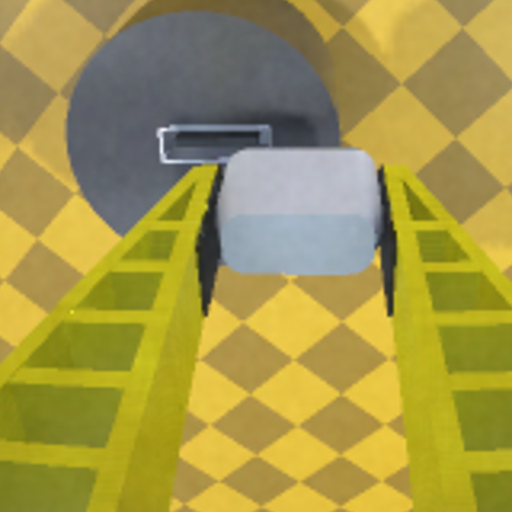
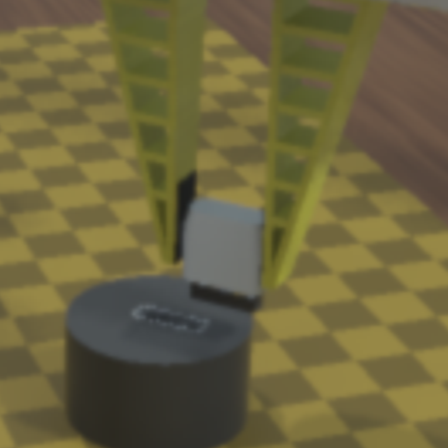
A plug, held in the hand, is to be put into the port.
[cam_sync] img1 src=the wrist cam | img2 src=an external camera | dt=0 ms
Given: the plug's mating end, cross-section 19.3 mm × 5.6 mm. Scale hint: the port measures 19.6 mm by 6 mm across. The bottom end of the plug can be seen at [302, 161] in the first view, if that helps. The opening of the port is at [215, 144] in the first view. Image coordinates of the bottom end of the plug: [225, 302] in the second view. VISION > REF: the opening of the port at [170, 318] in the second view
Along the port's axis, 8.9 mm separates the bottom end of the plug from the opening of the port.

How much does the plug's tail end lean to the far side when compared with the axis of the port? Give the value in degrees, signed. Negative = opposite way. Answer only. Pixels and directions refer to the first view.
0.0

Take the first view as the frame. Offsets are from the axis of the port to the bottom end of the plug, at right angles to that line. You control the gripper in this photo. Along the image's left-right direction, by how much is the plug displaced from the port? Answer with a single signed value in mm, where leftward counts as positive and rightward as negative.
-16 mm

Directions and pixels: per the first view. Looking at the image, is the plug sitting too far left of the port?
No

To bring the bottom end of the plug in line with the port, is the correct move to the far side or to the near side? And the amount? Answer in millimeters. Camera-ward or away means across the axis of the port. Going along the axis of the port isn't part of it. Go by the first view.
Far side, 4 mm
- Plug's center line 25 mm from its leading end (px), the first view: [298, 237]
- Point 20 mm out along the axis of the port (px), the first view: [199, 195]
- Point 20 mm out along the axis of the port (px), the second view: [172, 253]
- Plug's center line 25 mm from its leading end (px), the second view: [229, 218]
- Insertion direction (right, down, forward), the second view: [-0.02, 0.92, 0.39]
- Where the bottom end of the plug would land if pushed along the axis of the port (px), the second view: [224, 331]
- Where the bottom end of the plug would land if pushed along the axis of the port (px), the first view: [303, 140]
